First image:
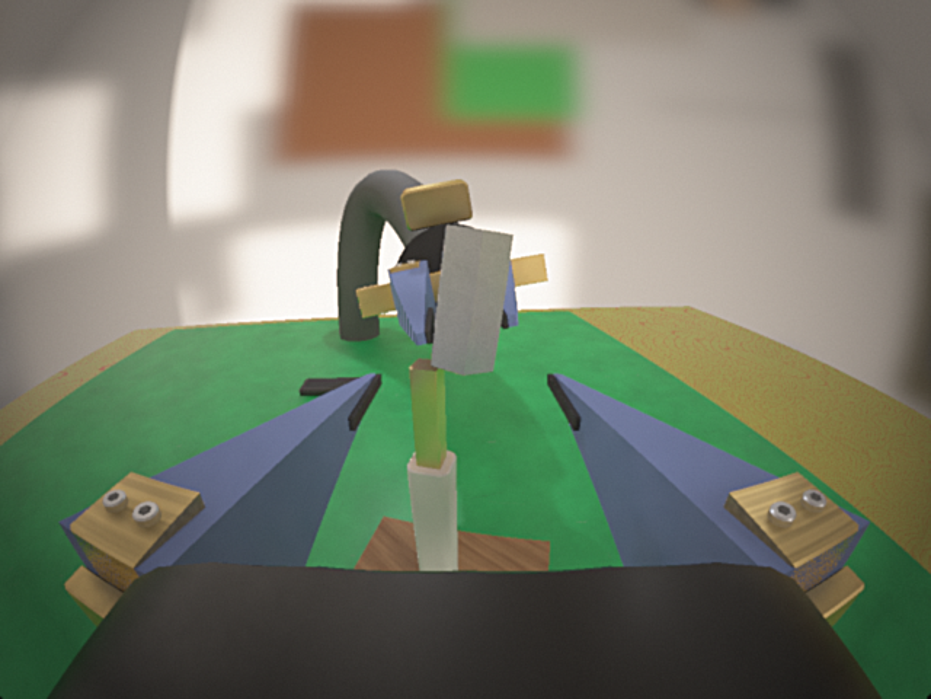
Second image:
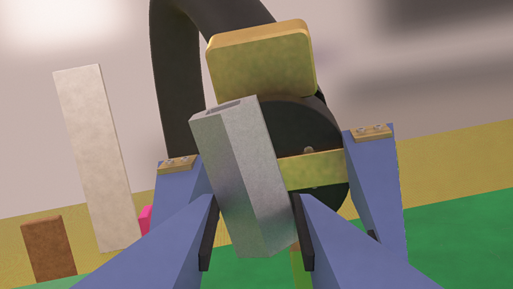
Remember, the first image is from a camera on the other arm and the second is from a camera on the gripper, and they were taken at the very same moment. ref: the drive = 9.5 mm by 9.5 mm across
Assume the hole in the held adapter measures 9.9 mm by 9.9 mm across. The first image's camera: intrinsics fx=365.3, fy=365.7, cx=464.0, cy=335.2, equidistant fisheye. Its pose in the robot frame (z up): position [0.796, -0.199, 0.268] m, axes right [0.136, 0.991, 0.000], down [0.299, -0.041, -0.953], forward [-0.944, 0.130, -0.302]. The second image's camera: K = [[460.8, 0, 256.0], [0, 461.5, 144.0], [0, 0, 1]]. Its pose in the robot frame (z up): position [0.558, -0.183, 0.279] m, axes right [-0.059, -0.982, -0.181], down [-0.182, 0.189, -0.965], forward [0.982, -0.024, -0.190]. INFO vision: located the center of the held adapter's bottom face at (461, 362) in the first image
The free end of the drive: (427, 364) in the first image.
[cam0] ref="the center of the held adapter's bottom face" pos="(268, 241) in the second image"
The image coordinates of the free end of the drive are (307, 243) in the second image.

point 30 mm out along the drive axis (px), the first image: (424, 273)
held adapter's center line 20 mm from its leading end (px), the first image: (469, 301)
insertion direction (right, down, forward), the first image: [0.00, 0.95, 0.30]
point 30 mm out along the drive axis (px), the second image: (290, 144)
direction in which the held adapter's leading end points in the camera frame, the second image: [0.31, 0.93, 0.21]
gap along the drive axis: 1.5 mm
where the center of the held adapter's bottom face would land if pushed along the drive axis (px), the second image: (269, 245)
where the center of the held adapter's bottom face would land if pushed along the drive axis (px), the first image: (461, 367)
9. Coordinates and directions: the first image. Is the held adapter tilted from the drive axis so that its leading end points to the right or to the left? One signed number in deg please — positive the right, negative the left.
-7
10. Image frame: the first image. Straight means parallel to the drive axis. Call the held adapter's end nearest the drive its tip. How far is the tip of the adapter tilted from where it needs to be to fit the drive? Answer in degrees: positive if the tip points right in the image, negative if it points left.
-7°
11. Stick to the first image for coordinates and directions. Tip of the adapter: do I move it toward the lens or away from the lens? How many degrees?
Away from the lens, 2°
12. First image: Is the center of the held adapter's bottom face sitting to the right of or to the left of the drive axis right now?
right
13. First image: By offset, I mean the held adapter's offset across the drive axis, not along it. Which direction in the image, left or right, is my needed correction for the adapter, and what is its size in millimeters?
Left, 11.1 mm
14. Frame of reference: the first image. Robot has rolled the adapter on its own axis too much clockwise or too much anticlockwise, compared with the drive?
anticlockwise
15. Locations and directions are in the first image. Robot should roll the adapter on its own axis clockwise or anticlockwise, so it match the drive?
clockwise
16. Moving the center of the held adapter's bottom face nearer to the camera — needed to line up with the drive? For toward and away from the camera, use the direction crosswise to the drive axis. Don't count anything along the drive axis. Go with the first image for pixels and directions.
no
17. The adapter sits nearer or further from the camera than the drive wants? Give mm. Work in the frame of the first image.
Nearer, 3.0 mm.
